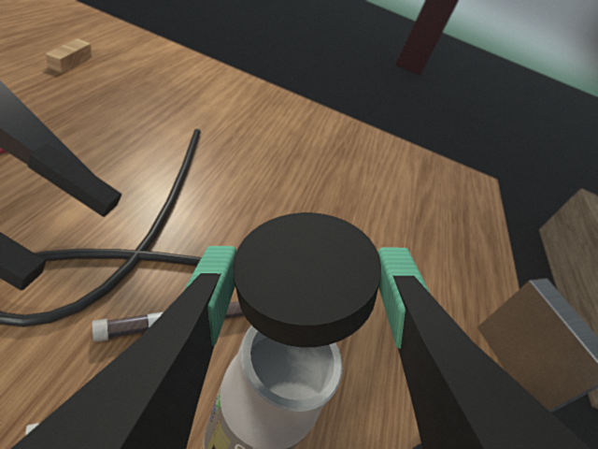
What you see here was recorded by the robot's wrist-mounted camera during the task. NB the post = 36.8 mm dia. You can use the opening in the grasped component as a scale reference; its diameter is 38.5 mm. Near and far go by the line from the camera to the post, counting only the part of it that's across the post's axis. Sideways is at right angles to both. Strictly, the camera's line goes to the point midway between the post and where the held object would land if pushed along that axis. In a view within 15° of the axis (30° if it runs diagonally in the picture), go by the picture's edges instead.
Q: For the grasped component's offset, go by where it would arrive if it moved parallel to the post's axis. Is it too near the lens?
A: No
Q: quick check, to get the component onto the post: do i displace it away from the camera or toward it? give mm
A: toward the camera, 6.5 mm
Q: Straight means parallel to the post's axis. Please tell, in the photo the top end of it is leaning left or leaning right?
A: left
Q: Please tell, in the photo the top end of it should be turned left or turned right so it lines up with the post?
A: right
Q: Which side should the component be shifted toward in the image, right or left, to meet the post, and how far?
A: Right, 7.1 mm
